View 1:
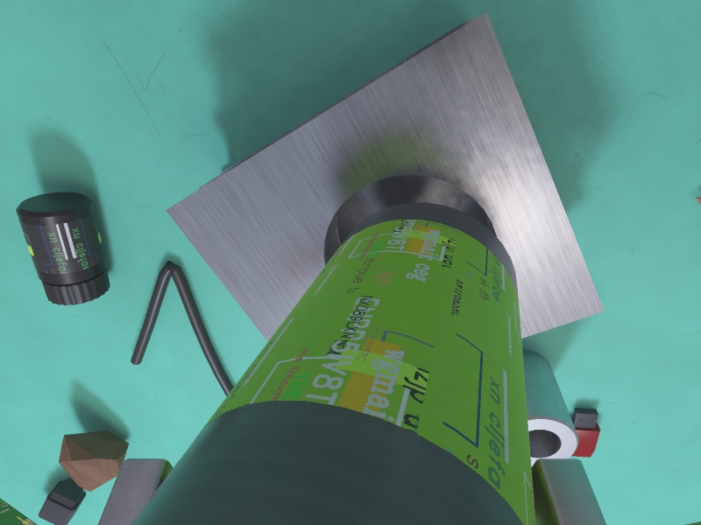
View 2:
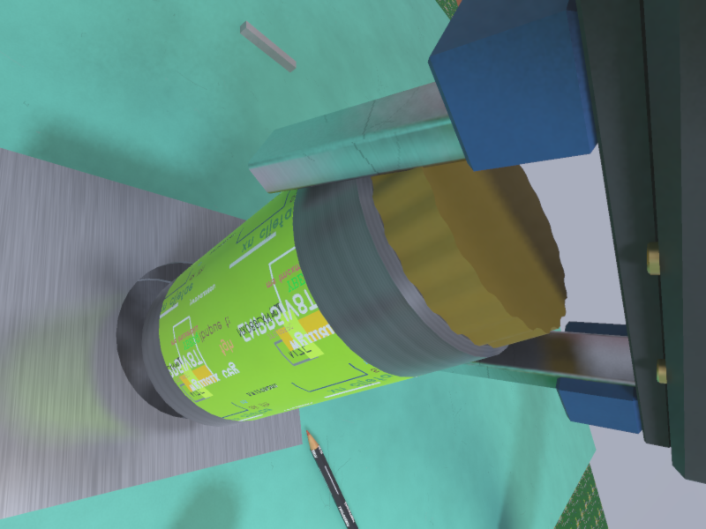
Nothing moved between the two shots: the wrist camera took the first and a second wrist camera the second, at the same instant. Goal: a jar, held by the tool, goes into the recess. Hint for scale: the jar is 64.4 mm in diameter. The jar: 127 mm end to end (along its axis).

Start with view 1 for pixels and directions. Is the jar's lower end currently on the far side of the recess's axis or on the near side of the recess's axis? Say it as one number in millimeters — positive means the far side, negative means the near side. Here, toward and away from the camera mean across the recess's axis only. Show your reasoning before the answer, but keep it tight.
View 1: leading end at [422, 285], recess at [408, 259]
View 2: leading end at [221, 344], recess at [197, 336]
Let g be the gap along the axis, d the offset away from view 1's camera, and s the offset to the right in view 1
s ≈ 5.3 mm
In view 1 it looks 8.9 mm out along the axis: 0.46 g + 0.89 d - 0.03 s = 8.9
In view 2 it looks 8.0 mm out along the axis: 0.57 g - 0.59 d + 0.57 s = 8.0
Solving: g = 12.6 mm, d = 3.7 mm
Answer: 3.7
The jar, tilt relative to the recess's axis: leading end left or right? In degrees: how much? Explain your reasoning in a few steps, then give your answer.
Leading end at [422, 285]
50 mm back along its center line: [393, 378]
If it were straight, that would be at [421, 383]
The difference has a component of 28.6 px left
At about 3.86 px/mm, that's 28.6 / 3.86 = 7.4 mm
Its tail end leans asin(7.4 / 50) = 9° that way, so its leading end points right
Answer: Right, 9°
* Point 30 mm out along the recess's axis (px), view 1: [405, 302]
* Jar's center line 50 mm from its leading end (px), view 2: [295, 307]
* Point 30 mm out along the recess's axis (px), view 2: [242, 321]
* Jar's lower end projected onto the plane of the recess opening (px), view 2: [203, 350]
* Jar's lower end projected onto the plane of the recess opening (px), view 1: [422, 268]
